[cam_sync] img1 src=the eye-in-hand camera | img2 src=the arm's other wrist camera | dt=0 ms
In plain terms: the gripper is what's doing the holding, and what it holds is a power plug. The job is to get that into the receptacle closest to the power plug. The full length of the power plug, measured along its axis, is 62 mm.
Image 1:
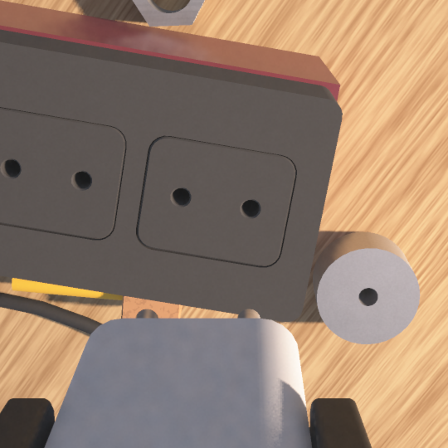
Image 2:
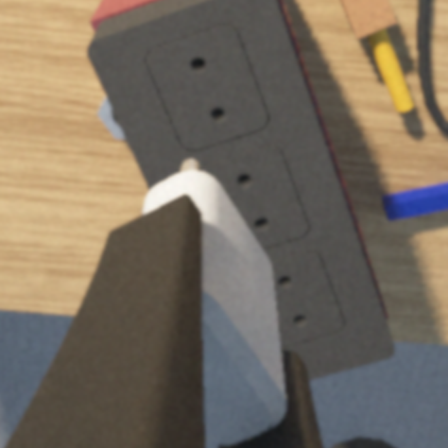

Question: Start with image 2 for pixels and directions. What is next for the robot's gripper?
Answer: Roll the power plug 10° clockwise, as seen from its rear end. Move the power plug 1.8 mm left. Then push it straight in.

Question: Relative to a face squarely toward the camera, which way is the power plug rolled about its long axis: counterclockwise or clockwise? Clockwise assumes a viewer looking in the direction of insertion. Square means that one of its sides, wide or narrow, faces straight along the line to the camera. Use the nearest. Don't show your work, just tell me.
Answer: Counterclockwise
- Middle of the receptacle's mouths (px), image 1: [215, 203]
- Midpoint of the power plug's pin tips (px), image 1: [198, 318]
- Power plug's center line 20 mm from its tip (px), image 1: [191, 370]
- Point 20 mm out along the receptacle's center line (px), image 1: [213, 226]
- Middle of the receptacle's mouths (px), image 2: [208, 90]
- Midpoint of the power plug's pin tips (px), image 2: [210, 196]
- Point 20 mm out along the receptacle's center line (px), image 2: [207, 114]
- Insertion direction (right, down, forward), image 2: [0.00, -0.39, 0.92]
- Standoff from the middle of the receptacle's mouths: 69.4 mm
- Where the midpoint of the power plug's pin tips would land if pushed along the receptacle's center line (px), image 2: [213, 91]
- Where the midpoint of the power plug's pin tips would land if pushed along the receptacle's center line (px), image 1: [211, 208]

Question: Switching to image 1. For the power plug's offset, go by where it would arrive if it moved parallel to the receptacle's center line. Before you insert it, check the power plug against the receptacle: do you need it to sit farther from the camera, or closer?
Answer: Closer

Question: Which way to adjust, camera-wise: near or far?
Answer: Near.
